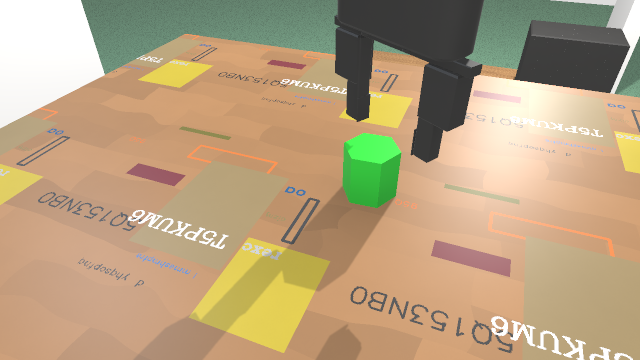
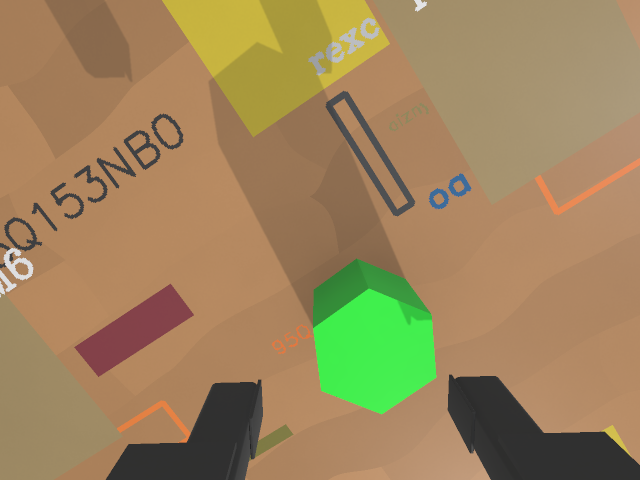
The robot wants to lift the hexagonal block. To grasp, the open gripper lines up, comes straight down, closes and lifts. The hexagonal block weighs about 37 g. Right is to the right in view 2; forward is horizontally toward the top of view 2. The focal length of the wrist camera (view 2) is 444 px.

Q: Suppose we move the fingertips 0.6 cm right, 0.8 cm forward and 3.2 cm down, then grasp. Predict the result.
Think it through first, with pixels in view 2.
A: Open fingertips: [290, 326] and [440, 323]
Their height above the table: 1.7 cm
Way in: clear.
The fingers overlap it by 2.1 cm from their tips.
Width at the pads: 3.6 cm
Once gripped, the pads press on it about 5° from head-on.
Weight: about 37 g
Center of mass: [368, 328], 0.0 cm horizontally from the middle of where it's gripped
The pads can hold that.
Answer: It's held firmly, and lifts cleanly.

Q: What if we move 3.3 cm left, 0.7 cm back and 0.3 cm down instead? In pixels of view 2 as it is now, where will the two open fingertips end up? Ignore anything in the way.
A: [149, 412] and [329, 408]

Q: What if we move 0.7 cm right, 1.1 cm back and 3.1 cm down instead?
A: [293, 379] and [440, 375]

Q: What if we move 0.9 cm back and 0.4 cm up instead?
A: [261, 435] and [450, 430]

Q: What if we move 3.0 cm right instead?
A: [368, 396] and [553, 391]
